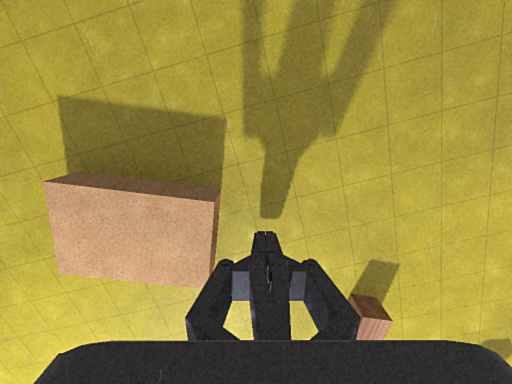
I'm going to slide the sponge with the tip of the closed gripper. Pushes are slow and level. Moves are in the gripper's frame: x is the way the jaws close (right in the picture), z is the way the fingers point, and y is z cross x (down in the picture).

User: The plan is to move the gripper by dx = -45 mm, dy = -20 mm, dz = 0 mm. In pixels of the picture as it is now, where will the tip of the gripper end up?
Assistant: (194, 216)

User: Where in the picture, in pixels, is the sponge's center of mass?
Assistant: (143, 229)

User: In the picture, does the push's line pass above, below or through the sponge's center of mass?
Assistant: Above it

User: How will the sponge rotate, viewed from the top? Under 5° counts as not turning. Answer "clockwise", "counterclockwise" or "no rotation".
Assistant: counterclockwise
